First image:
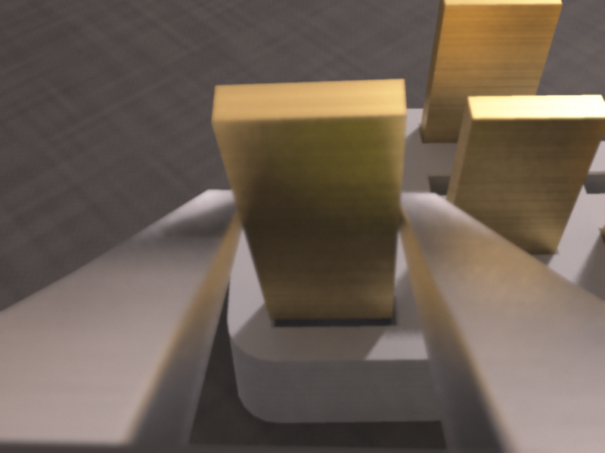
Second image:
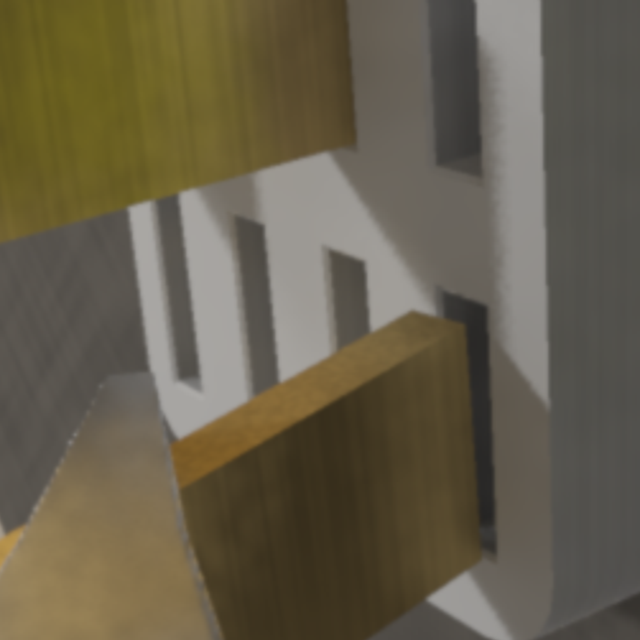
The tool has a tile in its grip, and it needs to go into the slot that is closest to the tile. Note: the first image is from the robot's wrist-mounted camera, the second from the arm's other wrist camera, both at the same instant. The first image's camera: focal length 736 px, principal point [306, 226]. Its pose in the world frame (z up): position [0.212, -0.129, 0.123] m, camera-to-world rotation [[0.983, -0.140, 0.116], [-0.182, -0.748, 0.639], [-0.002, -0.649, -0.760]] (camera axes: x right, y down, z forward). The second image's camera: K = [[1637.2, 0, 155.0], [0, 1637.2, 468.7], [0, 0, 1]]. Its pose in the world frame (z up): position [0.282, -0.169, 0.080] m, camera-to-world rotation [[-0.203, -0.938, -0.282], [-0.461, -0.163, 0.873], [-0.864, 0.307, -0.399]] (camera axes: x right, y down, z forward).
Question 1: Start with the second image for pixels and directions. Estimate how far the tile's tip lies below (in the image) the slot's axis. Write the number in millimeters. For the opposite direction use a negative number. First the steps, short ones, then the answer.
Leading end at [449, 437], slot at [466, 427]
Gap along the axis ≈ 1.6 mm
Pushed straight in, it lands at [461, 432]
Its miss has a component of 3.5 px toward the bottom of the picture
Scale that way ≈ 10.12 px/mm
Offset = 3.5 / 10.12 = 0.3 mm
So: 0.3

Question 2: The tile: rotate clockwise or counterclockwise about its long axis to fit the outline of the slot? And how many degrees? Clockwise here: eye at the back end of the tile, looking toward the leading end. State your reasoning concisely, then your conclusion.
Across its leading end, its midline runs from [439, 316] to [458, 549]
Matched to the slot, that would run from [435, 315] to [462, 550]
So it's rolled about 2° clockwise
So: 2 deg counterclockwise

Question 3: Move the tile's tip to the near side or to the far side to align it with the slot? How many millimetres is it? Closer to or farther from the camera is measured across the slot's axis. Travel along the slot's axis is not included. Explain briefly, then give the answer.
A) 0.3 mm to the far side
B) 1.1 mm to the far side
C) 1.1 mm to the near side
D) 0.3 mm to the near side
The second image: leading end at [449, 437], slot at [466, 427]
The first image: leading end at [330, 305], slot at [334, 312]
Let g be the gap along the axis, d the offset away from the second image's camera, and s the offset downward in the second image
s ≈ 0.3 mm
In the second image it looks 1.9 mm out along the axis: 0.83 g + 0.56 d = 1.9
In the first image it looks -0.9 mm across the axis (right is positive): -0.57 d - 0.82 s = -0.9
Solving: g = 1.5 mm, d = 1.1 mm
So: C

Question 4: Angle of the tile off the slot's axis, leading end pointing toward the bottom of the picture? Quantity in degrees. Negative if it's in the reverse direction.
-9

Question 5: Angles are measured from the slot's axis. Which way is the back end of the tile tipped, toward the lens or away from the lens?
Toward the lens

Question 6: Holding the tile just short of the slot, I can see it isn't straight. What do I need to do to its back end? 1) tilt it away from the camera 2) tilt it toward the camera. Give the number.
1
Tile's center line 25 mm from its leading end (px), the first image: [324, 251]
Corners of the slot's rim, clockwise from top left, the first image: [273, 299], [394, 298], [397, 324], [273, 326]
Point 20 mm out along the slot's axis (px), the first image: [337, 255]
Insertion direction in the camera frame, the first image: [0.00, 0.65, 0.76]
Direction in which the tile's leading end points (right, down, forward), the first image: [0.07, 0.50, 0.86]
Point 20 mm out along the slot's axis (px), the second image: [298, 490]
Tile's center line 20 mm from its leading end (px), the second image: [306, 526]
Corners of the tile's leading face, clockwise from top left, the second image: [413, 308], [466, 323], [483, 559], [434, 539]
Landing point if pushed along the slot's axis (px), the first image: [330, 309]
